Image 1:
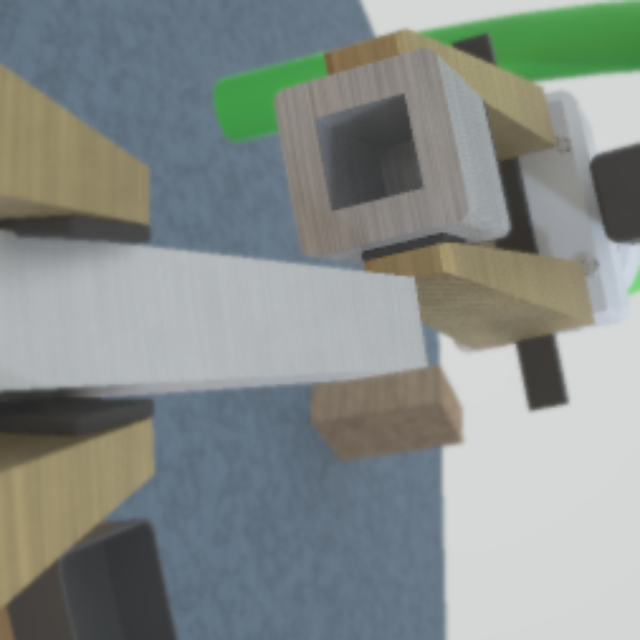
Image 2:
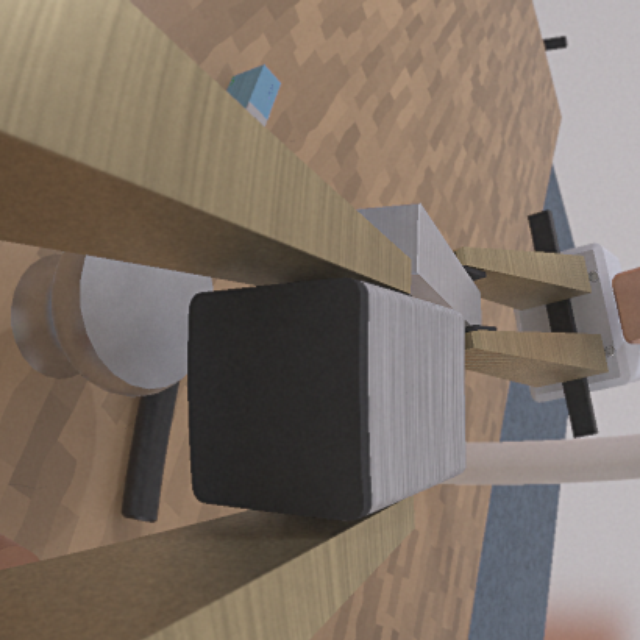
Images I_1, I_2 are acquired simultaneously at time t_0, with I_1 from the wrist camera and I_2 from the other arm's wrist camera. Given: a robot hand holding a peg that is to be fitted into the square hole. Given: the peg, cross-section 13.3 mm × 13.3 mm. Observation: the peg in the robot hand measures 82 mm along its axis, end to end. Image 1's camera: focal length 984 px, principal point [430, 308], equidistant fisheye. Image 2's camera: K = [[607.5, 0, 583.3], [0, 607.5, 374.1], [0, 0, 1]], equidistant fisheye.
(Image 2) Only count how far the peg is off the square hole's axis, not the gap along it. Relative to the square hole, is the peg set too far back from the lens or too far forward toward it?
Too far back from the lens, 8.7 mm.
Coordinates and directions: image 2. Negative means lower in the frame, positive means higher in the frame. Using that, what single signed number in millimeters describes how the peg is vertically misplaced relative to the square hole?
+25.8 mm
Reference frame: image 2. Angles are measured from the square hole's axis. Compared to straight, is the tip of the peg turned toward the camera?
Yes
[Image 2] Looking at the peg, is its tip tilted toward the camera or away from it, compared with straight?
toward
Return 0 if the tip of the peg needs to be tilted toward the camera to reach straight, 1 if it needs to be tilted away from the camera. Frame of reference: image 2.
1
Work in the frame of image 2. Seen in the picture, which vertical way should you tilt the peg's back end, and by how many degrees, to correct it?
Up, 6°
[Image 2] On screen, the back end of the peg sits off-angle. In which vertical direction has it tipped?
Down
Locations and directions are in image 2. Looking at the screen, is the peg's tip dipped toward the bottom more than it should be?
No
